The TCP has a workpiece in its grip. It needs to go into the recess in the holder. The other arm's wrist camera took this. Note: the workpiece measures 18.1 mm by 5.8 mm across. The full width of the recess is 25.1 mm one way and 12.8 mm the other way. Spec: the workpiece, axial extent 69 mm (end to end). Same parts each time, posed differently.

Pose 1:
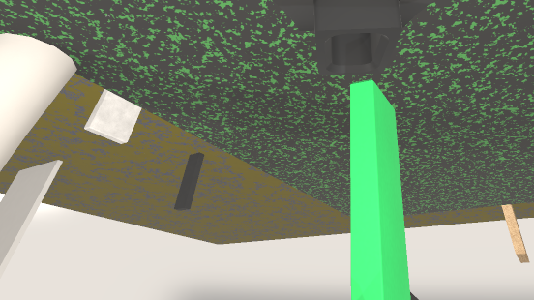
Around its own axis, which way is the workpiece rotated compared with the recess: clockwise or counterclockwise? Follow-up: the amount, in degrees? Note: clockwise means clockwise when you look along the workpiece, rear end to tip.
counterclockwise, 25°
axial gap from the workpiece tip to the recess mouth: 12.8 mm

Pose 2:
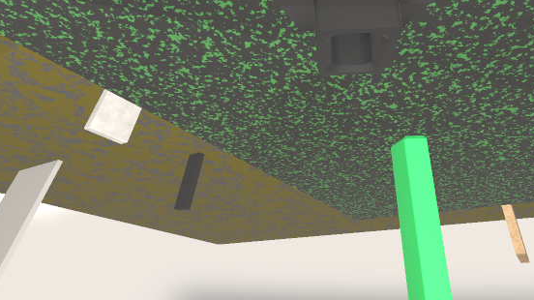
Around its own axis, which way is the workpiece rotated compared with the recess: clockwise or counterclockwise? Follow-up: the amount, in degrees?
clockwise, 1°
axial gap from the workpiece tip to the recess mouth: 22.8 mm

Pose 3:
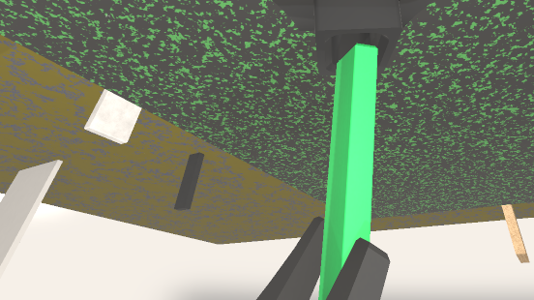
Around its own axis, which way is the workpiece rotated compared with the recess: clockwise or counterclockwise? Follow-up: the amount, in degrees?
clockwise, 14°
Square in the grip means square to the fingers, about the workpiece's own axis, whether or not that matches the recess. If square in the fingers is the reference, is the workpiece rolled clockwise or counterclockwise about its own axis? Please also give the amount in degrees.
counterclockwise, 10°
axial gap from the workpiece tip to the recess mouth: 1.3 mm

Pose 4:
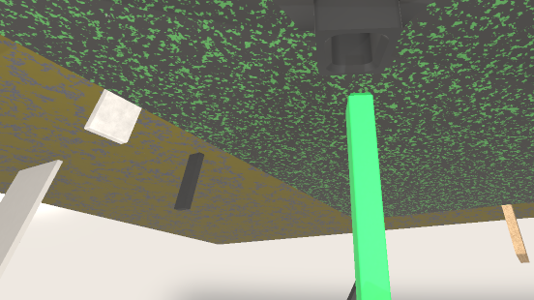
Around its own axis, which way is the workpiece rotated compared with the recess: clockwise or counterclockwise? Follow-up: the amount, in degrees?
0°
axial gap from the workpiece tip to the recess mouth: 13.1 mm

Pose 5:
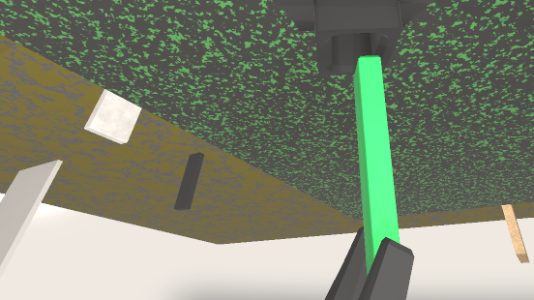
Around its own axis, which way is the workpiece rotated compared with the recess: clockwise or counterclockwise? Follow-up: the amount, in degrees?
clockwise, 1°
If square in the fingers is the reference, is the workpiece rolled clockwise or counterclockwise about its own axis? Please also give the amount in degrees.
counterclockwise, 7°
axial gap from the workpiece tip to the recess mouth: 2.4 mm

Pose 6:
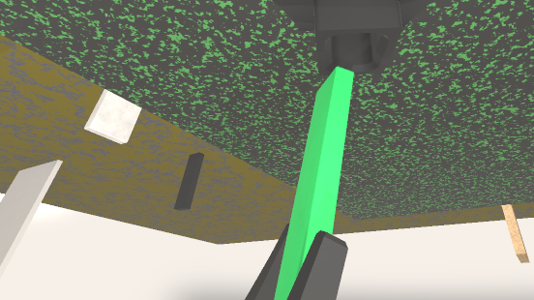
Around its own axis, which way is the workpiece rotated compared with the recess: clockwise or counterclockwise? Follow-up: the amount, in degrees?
clockwise, 21°
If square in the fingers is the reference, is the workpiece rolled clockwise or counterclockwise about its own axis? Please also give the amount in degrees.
counterclockwise, 1°
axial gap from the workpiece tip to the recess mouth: 2.5 mm
